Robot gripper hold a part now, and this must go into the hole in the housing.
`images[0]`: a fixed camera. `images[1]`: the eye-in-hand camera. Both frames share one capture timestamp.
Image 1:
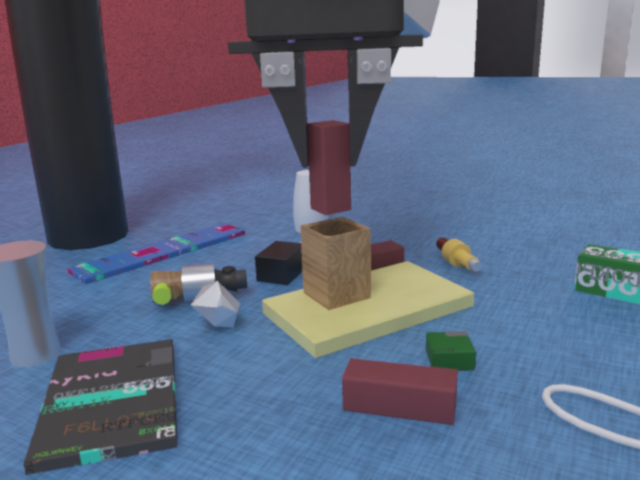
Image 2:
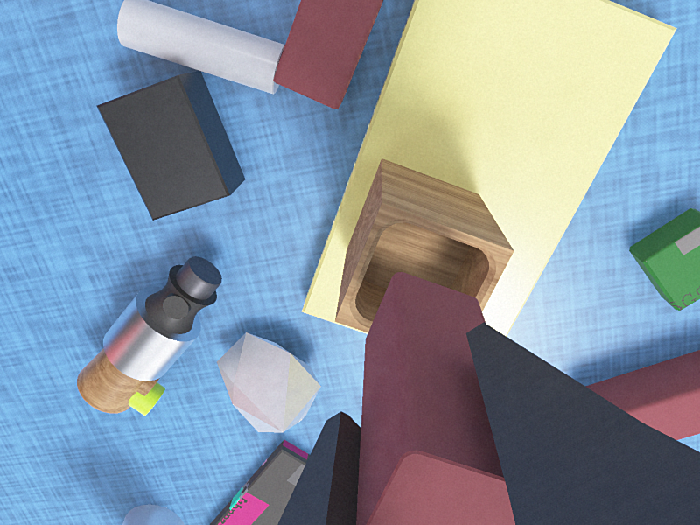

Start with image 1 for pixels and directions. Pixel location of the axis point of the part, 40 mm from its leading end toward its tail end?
(328, 140)
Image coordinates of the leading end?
(330, 209)
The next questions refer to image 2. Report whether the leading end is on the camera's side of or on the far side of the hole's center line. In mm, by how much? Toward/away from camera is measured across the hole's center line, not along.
Far side, 2.3 mm
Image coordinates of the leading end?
(420, 322)
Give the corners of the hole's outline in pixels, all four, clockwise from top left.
(388, 217), (498, 257), (450, 351), (348, 316)
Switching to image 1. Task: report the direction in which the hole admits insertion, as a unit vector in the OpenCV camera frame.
[0.04, 0.94, 0.33]
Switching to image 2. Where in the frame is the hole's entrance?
(421, 287)
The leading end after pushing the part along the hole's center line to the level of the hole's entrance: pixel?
(417, 297)
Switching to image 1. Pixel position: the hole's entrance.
(334, 226)
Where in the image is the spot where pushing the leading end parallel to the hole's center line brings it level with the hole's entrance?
(331, 227)
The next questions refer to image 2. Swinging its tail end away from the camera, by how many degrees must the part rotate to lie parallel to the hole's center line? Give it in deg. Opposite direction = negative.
0
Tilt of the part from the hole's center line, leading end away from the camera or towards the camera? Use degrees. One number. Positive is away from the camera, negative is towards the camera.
0
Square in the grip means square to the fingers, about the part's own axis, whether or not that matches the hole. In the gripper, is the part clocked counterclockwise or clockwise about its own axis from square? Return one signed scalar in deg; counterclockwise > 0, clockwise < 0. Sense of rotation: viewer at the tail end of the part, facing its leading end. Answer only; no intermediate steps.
32
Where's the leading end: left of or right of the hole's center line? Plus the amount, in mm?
Left, 1.1 mm
